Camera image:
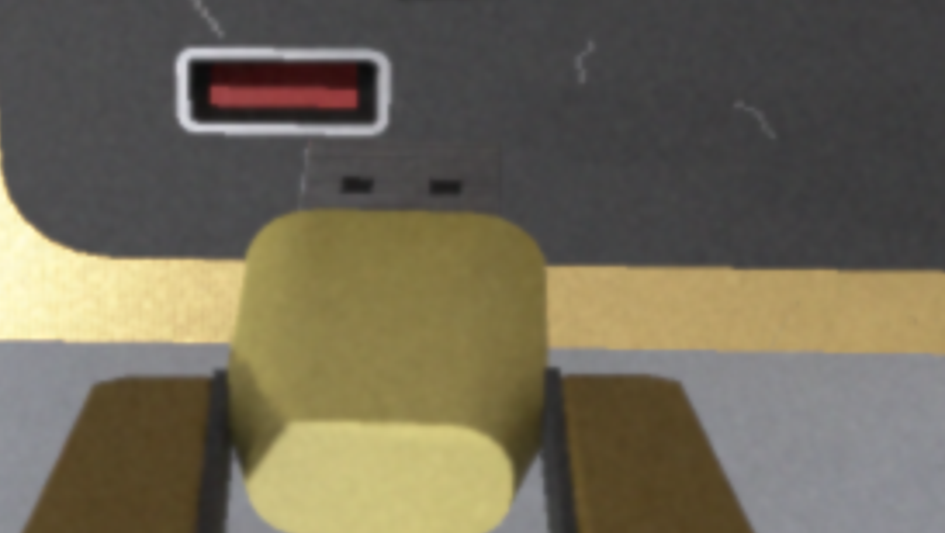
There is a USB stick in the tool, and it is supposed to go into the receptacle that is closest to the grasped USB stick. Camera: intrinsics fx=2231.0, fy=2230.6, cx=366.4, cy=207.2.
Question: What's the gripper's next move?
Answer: Tilt the USB stick's tail end 3 degrees right, pivoting on its tip. Shift the USB stick 7.9 mm left. Then push it straight in.
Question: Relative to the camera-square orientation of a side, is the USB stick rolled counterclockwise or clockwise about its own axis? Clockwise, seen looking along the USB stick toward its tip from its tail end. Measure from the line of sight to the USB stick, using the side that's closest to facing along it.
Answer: Counterclockwise
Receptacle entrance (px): (283, 91)
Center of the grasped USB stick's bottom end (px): (405, 168)
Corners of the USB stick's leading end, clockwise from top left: (308, 135), (502, 139), (500, 201), (310, 196)
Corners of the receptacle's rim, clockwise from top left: (186, 55), (380, 59), (378, 126), (188, 123)
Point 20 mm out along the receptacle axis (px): (273, 265)
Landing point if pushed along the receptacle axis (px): (403, 90)
